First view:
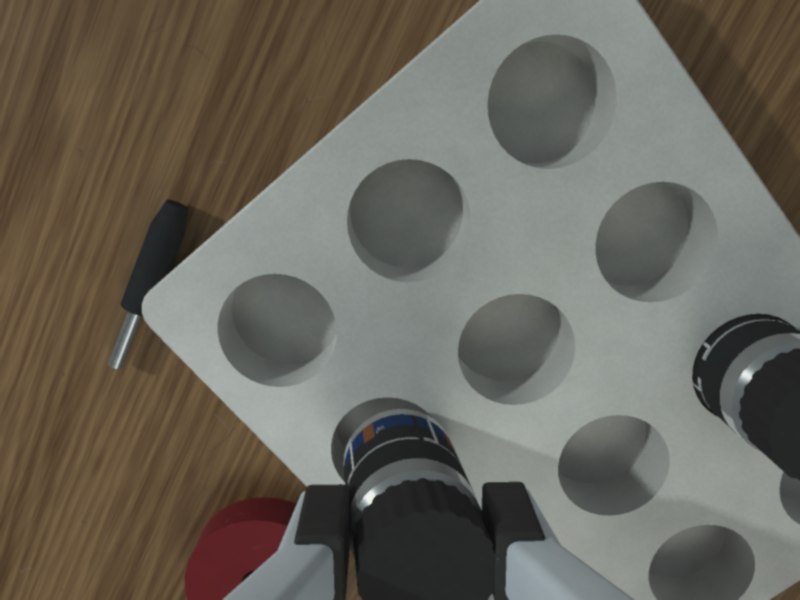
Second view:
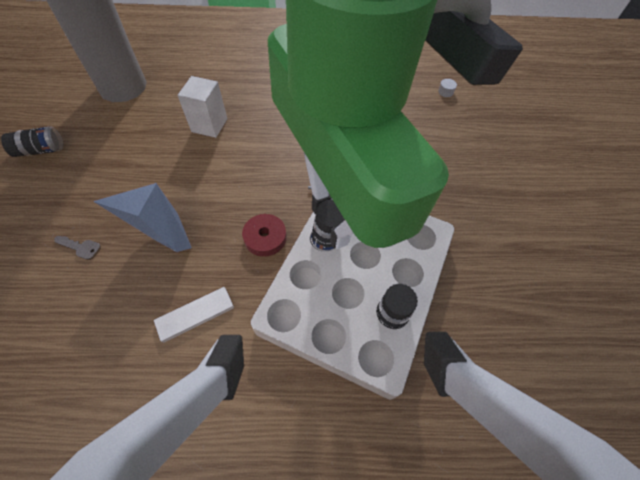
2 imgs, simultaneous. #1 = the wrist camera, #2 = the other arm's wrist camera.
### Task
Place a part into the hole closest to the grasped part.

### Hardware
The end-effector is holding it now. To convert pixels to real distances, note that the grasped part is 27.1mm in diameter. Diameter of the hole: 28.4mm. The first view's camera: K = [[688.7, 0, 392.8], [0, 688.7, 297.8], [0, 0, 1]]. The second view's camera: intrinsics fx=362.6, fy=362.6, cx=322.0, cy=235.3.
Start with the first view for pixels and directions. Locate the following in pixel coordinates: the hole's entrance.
[387, 449]

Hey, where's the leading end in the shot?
[398, 457]

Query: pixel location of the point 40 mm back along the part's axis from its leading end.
[421, 548]

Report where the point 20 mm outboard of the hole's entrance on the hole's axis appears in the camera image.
[387, 492]

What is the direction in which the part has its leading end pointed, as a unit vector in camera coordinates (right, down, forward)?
[-0.10, -0.21, 0.97]

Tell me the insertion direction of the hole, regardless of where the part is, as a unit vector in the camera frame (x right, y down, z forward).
[-0.01, -0.26, 0.96]

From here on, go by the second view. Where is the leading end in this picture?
[325, 239]

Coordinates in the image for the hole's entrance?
[324, 238]

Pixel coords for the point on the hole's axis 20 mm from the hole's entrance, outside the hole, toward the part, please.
[325, 227]

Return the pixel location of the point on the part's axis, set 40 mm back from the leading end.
[331, 218]

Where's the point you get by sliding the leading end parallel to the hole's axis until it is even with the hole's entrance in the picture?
[325, 240]

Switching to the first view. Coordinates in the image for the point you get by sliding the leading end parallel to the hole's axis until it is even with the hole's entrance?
[397, 452]

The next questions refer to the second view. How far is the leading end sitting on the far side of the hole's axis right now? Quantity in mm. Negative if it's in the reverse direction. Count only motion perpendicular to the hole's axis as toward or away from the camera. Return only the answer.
-2.7

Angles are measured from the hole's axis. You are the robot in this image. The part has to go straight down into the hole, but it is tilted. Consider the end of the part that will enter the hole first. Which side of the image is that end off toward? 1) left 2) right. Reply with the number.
1

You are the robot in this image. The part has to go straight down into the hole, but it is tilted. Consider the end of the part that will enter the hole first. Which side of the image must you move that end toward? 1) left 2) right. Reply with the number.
2

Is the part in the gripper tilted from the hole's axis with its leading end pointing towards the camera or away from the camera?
Away

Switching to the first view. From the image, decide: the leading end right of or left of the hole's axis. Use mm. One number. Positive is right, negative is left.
+2.6

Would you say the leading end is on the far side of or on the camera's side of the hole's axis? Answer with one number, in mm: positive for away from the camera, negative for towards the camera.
+0.9
